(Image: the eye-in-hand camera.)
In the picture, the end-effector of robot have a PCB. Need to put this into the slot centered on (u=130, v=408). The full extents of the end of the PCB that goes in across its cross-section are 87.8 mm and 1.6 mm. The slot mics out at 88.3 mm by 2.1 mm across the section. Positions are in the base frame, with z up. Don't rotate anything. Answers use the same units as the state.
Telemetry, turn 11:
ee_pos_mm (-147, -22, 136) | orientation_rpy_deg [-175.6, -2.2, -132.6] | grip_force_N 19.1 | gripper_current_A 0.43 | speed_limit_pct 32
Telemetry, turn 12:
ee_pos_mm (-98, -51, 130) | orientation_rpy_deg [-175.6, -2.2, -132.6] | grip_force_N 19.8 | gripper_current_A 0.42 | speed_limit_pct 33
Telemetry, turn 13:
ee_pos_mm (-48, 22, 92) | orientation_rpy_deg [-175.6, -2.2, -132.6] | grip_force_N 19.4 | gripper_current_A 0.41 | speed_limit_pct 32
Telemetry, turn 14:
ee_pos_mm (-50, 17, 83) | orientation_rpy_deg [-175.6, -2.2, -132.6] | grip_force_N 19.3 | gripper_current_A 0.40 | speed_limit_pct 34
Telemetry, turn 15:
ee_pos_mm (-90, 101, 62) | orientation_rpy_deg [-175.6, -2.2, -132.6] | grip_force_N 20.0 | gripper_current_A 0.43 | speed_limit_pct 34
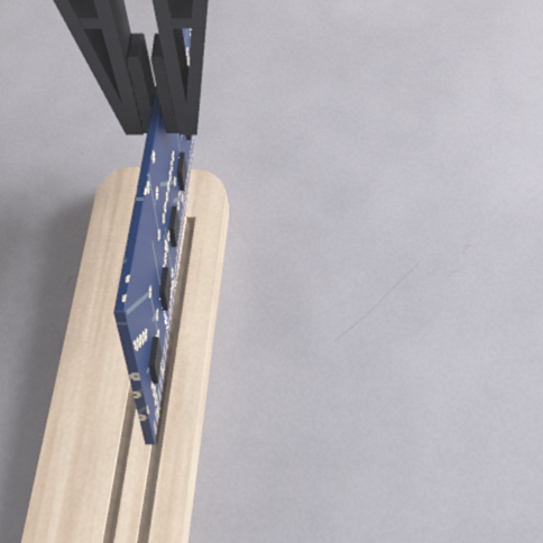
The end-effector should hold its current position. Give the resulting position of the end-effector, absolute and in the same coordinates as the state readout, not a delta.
(-90, 101, 62)
